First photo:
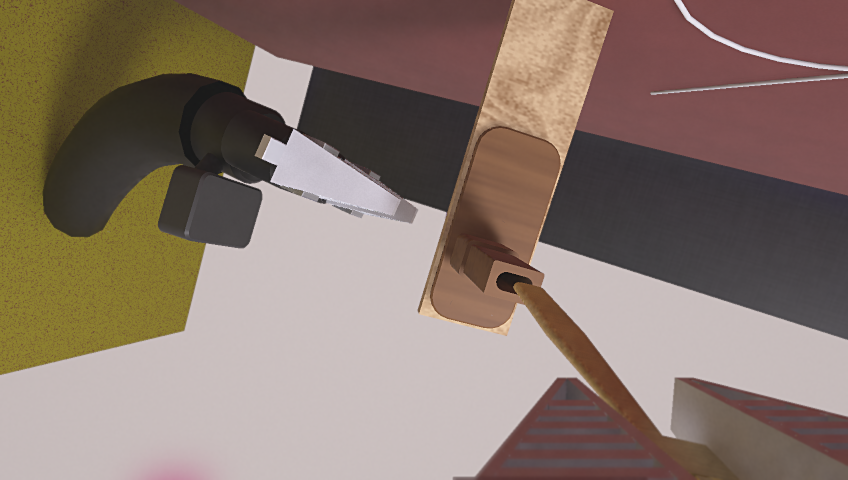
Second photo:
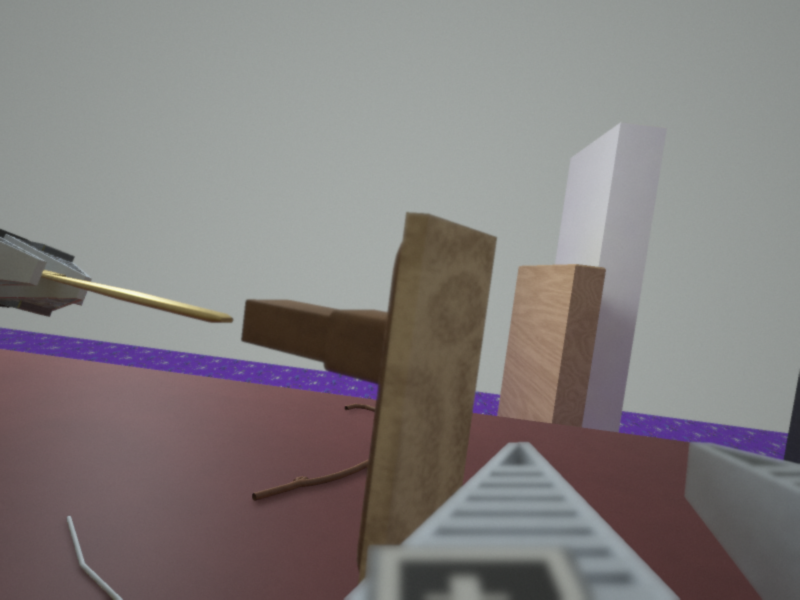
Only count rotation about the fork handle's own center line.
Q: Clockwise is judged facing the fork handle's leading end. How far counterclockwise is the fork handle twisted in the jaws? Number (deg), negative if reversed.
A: 13
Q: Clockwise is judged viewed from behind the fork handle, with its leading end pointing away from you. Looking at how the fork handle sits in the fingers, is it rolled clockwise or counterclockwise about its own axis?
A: Clockwise
